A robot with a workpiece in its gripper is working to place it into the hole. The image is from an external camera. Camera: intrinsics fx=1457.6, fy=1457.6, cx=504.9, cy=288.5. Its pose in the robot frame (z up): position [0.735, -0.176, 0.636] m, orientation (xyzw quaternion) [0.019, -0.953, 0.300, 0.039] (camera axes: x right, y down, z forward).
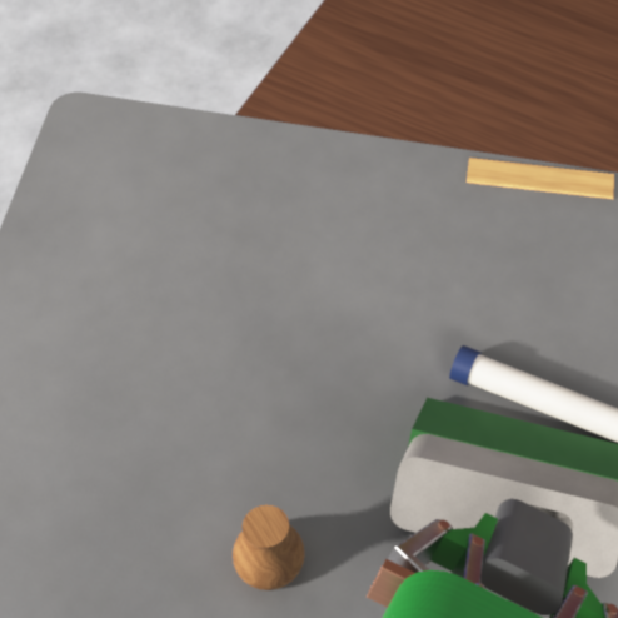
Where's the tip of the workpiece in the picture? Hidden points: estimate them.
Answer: (534, 525)

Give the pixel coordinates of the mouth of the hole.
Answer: (534, 521)

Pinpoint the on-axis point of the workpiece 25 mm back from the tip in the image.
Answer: (528, 550)

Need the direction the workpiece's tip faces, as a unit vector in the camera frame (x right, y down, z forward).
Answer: [0.12, -0.27, 0.95]

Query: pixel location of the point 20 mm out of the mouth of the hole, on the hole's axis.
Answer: (529, 541)

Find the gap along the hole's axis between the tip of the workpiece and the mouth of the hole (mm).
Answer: 34.7

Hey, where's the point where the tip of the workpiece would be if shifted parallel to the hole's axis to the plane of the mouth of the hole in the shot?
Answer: (543, 489)

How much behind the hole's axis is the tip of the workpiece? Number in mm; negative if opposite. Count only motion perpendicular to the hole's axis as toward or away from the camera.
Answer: -16.5

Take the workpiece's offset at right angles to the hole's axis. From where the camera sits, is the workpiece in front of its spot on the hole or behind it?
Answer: in front

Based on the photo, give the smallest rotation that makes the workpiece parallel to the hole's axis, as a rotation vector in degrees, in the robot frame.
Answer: [-2, 1, 0]

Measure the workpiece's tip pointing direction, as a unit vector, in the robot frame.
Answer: [-0.16, -0.77, -0.61]

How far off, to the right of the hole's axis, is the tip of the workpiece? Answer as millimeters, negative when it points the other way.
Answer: 0.4

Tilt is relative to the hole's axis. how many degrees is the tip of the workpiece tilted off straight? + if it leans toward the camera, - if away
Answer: -2°

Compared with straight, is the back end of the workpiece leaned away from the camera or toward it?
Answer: Toward the camera

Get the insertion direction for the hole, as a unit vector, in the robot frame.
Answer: [-0.17, -0.80, -0.58]

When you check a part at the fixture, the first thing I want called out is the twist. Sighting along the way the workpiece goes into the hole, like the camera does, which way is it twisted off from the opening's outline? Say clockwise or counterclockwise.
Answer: clockwise

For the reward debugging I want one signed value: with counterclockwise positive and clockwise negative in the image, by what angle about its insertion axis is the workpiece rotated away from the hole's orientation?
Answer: -14°
